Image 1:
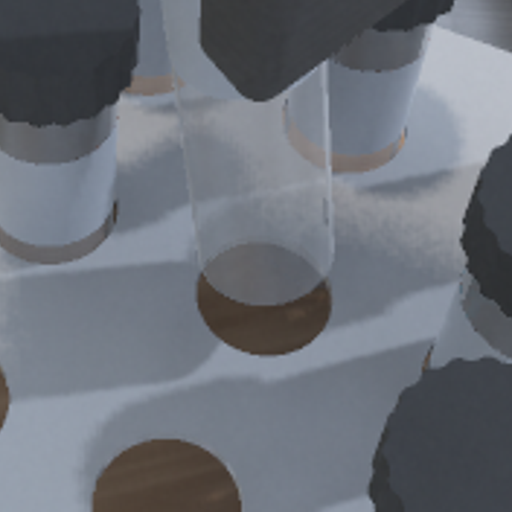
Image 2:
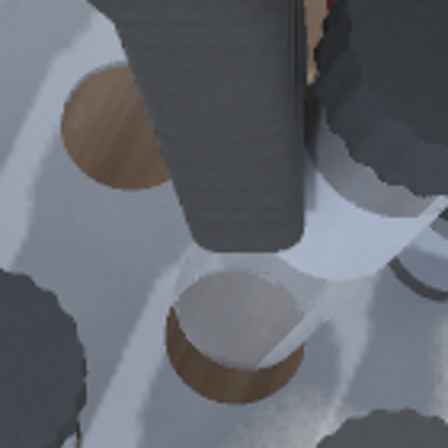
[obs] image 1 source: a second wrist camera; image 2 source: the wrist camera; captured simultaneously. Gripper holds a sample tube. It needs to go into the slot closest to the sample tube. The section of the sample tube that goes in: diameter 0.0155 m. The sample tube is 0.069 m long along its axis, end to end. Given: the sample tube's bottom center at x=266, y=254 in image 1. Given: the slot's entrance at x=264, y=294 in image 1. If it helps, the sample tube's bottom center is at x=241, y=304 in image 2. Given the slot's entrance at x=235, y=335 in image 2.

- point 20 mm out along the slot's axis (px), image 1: x=282, y=202
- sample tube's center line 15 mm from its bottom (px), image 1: x=258, y=169
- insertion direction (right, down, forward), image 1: [-0.07, 0.64, 0.77]
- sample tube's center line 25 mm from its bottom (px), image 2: x=304, y=231
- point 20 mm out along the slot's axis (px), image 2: x=247, y=291
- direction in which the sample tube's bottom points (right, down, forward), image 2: [-0.34, 0.29, 0.89]
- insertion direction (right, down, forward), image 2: [-0.17, 0.25, 0.95]
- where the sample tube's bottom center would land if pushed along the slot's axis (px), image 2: x=235, y=326
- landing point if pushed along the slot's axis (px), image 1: x=257, y=299
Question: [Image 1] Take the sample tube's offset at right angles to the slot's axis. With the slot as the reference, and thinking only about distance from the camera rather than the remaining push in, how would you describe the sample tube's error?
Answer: Closer to the camera than the target
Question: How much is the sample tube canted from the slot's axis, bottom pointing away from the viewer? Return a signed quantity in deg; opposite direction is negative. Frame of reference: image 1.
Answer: -4.5
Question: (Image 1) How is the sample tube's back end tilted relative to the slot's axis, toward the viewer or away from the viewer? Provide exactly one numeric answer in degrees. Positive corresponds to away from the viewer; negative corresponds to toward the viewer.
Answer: 4.5
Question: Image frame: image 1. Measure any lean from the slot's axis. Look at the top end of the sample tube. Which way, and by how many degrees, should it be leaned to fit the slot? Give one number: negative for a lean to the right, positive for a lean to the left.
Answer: -9.8°
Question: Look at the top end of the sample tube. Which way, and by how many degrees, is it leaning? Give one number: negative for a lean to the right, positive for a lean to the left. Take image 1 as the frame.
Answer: +9.8°
